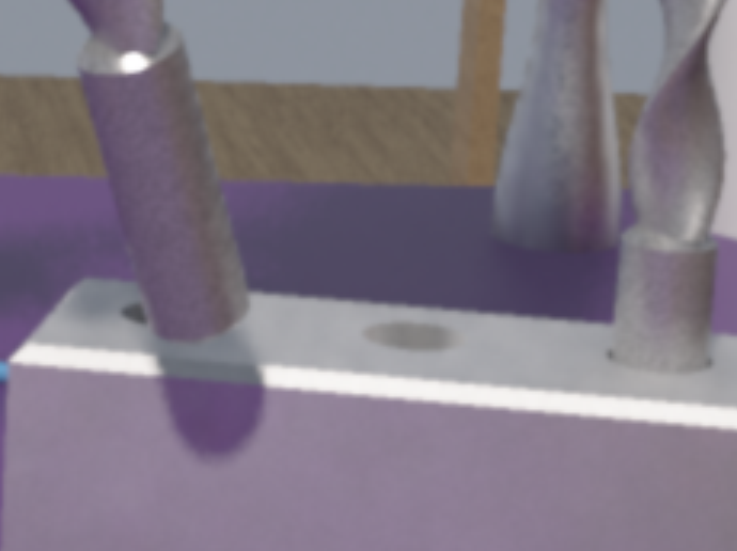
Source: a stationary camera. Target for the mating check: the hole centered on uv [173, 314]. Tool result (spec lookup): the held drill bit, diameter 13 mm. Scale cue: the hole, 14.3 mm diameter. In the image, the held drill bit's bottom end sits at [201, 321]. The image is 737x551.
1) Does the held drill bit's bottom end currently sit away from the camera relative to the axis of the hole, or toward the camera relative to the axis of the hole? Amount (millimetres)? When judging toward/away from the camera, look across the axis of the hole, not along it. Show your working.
Bottom at [201, 321], hole at [173, 314]
Gap along the axis ≈ 9.2 mm
Pushed straight in, it lands at [197, 392]
Its miss has a component of 77.0 px toward the camera
Scale that way ≈ 2.08 px/mm
Offset = 77.0 / 2.08 = 37.0 mm
Answer: 37.0 mm toward
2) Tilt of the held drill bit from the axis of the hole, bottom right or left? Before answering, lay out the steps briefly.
Bottom at [201, 321]
30 mm back along its center line: [145, 110]
If it were straight, that would be at [214, 84]
The difference has a component of 67.3 px left
At about 8.32 px/mm, that's 67.3 / 8.32 = 8.1 mm
Its top leans asin(8.1 / 30) = 16° that way, so its bottom points right
Answer: right
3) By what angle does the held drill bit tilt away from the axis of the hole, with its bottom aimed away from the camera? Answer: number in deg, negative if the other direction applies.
16
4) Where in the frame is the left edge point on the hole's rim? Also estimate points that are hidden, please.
[120, 312]
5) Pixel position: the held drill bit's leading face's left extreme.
[161, 329]
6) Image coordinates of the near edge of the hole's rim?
[172, 328]
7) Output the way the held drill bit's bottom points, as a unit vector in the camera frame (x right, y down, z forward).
[0.19, 0.87, 0.45]
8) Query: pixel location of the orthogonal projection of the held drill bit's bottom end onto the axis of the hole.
[176, 249]
